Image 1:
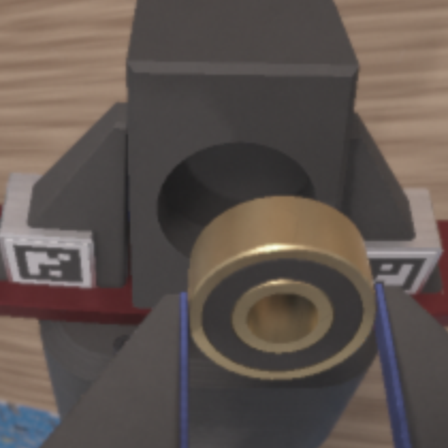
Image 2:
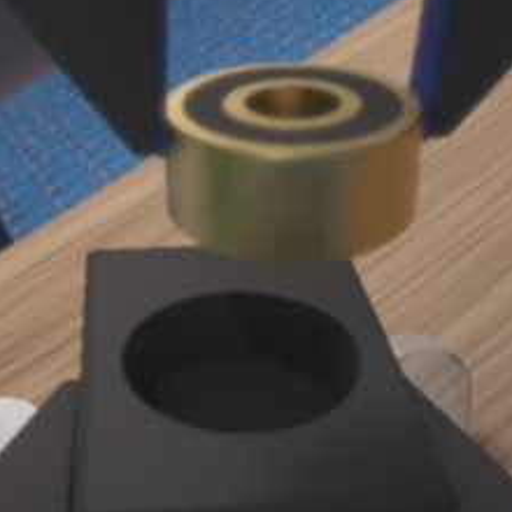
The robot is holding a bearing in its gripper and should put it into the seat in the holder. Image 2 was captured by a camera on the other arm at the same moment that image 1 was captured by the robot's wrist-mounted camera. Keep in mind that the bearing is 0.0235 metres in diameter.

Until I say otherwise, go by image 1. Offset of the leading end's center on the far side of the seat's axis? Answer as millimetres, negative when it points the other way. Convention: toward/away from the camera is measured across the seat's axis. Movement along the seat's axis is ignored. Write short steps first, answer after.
Image 1: leading end at (278, 267), seat at (236, 209)
Image 2: leading end at (291, 199), seat at (241, 355)
Let g be the gap along the axis, d the offset away from image 1's camera, and s the offset to the right in image 1
s ≈ 5.0 mm
In image 1 it looks 8.1 mm out along the axis: 0.6 g + 0.8 d - 0.03 s = 8.1
In image 2 it looks 14.6 mm out along the axis: 0.8 g - 0.57 d + 0.17 s = 14.6
Solving: g = 16.0 mm, d = -1.7 mm
Answer: -1.7
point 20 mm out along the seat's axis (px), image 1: (243, 301)
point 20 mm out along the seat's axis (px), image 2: (246, 173)
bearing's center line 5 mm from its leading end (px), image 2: (292, 151)
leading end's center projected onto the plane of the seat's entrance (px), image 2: (284, 338)
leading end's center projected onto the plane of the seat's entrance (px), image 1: (269, 196)
